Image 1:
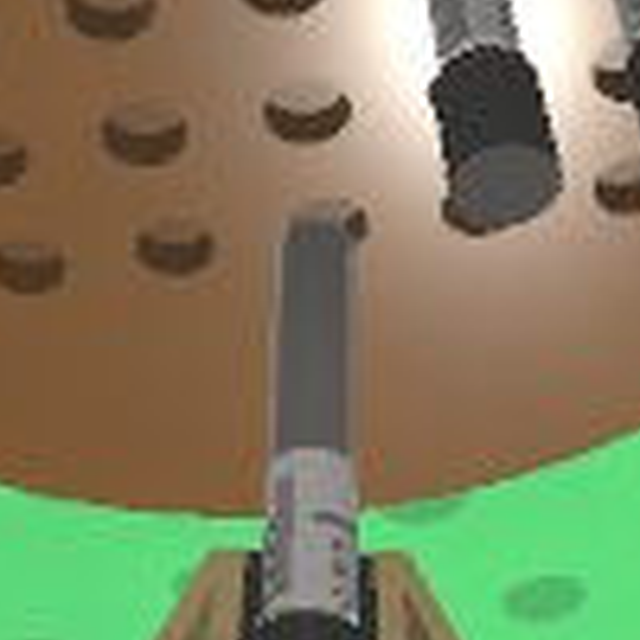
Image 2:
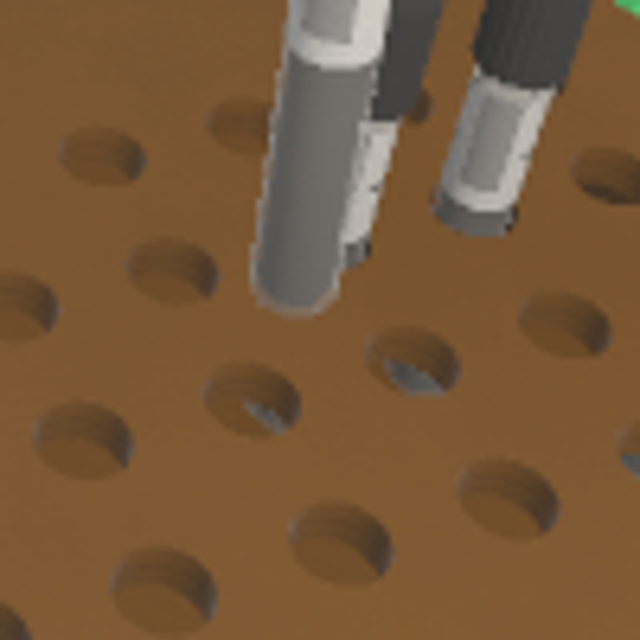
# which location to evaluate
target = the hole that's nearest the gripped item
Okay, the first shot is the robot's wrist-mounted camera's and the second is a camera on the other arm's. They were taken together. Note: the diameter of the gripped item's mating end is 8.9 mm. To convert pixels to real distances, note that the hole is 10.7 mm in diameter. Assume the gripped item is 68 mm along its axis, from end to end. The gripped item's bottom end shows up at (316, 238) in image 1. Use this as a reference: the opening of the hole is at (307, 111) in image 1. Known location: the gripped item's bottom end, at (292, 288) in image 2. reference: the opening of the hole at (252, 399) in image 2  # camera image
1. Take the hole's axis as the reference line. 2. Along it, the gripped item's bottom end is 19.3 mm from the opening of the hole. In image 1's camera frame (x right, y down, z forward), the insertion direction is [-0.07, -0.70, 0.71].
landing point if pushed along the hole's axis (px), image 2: (259, 414)
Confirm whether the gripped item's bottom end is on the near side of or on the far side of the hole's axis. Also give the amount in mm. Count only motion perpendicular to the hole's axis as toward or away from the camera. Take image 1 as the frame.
2 mm to the far side
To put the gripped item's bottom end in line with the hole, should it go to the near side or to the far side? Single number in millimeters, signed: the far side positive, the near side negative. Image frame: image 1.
-2
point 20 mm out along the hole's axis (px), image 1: (316, 228)
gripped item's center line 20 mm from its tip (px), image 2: (316, 143)
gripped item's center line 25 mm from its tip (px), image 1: (312, 410)
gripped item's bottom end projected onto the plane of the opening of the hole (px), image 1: (307, 125)
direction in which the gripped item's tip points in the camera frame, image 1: [0.00, -0.70, 0.72]
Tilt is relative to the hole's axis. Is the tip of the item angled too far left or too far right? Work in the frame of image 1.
Too far right
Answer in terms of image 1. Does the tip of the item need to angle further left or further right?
Further left
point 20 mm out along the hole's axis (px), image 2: (285, 267)
